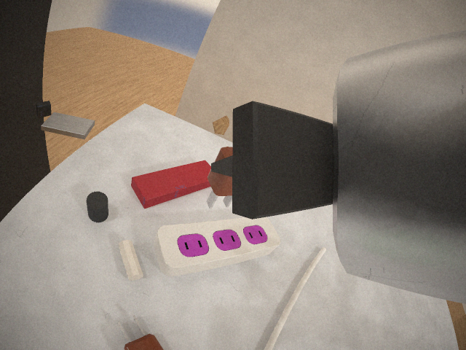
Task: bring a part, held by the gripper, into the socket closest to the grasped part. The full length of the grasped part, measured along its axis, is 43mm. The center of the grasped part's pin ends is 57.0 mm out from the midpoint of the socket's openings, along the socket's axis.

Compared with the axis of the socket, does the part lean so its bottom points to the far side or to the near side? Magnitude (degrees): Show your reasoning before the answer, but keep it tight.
Bottom at [217, 204]
20 mm back along its center line: [228, 184]
If it were straight, that would be at [228, 184]
The difference has a component of 0.0 px to the near side
At about 1.01 px/mm, that's 0.0 / 1.01 = 0.0 mm
Its back end leans asin(0.0 / 20) = 0° that way
Answer: 0 deg
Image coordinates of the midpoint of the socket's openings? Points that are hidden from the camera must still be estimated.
[193, 244]
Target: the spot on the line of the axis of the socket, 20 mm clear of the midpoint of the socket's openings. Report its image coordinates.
[200, 232]
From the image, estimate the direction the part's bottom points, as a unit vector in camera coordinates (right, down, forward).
[-0.40, 0.71, 0.58]
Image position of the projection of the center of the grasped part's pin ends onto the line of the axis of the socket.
[216, 203]
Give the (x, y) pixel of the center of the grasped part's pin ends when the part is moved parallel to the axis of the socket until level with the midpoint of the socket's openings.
[193, 246]
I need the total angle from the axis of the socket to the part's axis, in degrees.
0 deg
